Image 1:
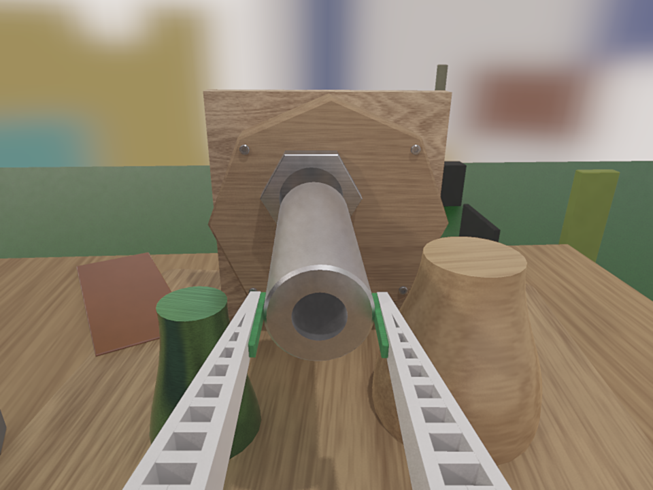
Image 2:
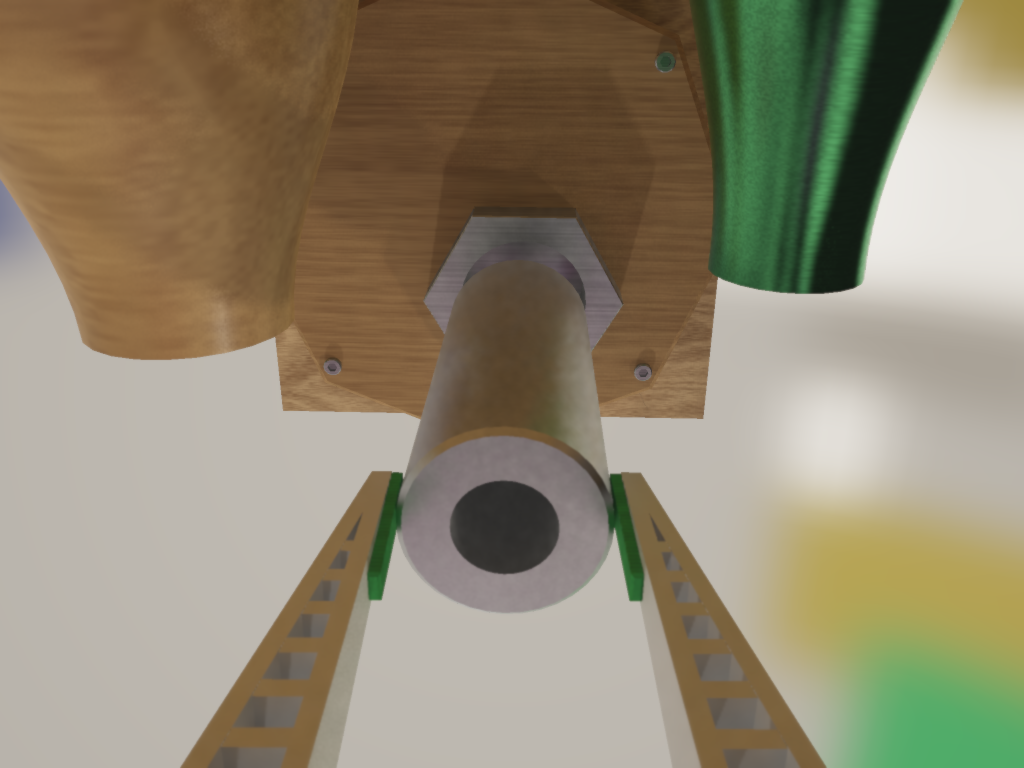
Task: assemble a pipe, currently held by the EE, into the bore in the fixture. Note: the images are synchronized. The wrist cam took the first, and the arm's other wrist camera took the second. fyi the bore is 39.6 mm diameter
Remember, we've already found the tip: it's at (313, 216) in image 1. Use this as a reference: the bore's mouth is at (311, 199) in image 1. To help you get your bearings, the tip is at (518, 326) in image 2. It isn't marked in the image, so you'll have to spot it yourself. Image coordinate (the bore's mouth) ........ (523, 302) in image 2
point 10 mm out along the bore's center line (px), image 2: (522, 313)
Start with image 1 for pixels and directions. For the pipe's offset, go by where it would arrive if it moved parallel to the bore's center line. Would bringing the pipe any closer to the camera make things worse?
No
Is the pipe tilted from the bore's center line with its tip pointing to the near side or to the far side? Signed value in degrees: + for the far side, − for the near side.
0
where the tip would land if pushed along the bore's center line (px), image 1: (312, 201)
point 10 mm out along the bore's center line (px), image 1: (311, 204)
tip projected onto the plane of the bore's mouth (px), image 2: (520, 297)
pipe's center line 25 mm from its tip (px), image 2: (516, 358)
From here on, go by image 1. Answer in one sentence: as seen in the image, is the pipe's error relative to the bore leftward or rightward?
Its error is rightward.
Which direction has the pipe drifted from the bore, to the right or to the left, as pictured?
It has drifted to the right.
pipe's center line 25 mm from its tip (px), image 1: (314, 232)
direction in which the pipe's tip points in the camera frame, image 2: [0.03, -0.40, 0.92]
